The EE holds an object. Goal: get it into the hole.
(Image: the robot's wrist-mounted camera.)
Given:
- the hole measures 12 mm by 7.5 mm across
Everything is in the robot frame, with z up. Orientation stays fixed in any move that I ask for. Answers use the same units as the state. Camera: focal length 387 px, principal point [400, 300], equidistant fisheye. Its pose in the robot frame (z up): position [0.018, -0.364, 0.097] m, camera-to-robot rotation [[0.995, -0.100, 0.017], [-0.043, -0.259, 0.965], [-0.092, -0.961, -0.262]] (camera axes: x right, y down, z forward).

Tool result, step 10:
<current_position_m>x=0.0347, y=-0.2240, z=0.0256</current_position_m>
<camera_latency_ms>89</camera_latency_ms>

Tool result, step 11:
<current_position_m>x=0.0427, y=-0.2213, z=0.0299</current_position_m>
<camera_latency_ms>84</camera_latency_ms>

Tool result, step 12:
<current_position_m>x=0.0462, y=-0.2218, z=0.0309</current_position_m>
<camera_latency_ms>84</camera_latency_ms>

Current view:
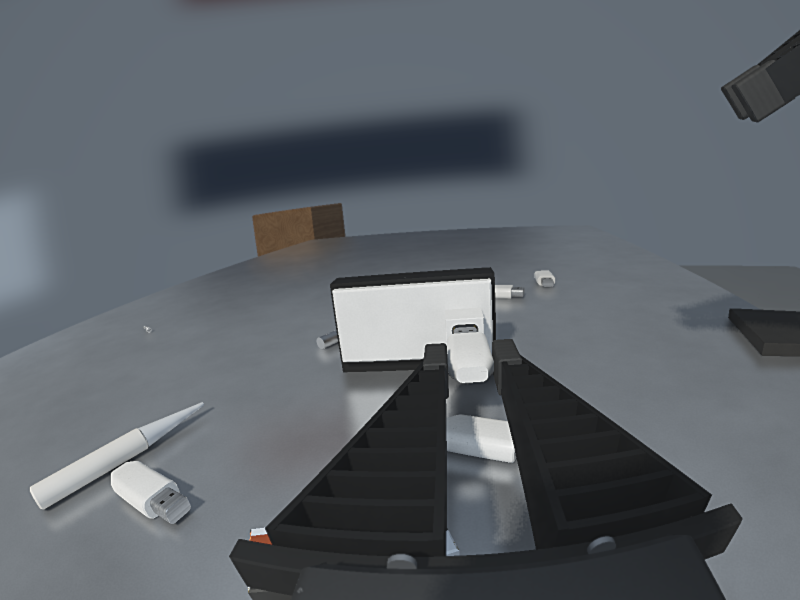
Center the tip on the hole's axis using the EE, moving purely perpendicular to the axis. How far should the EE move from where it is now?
x=0.0001, y=0.0000, z=-0.0002
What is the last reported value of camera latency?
84 ms
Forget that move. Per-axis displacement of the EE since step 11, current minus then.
x=0.0035, y=-0.0005, z=0.0010
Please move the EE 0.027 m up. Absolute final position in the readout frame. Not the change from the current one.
x=0.0462, y=-0.2218, z=0.0579
